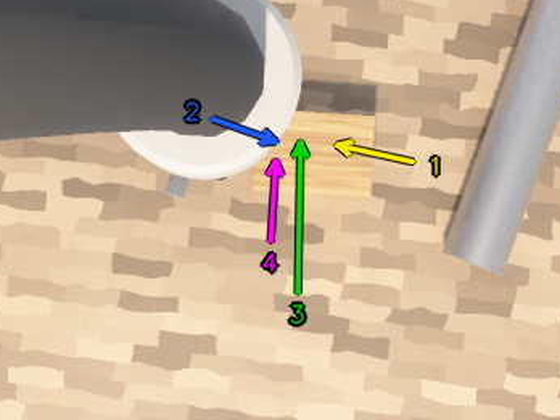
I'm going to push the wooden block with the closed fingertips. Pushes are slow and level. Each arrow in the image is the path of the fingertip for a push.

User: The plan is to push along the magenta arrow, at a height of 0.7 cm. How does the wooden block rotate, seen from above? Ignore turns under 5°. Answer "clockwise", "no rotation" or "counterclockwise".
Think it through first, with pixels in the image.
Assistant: The push goes from (270, 241) to (275, 161).
In the image, it goes mostly up.
The center of mass is at (312, 154).
The push's line passes left of the center of mass.
Pushing up, left of the center of mass, turns it clockwise.
Answer: clockwise
